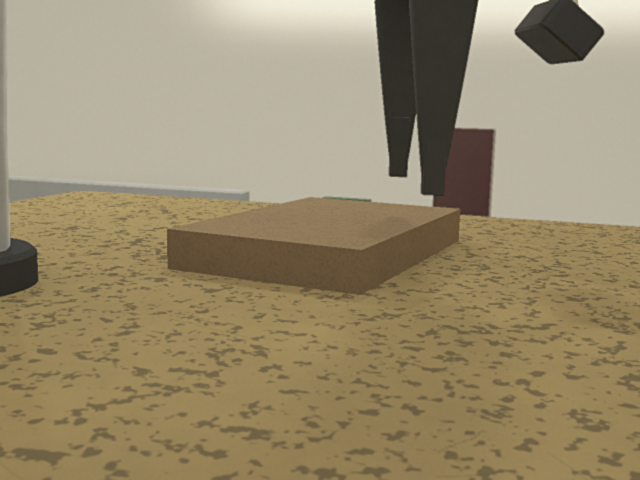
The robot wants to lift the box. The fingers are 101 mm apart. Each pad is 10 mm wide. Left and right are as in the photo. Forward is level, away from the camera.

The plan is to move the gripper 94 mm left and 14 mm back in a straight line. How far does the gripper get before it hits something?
All the way
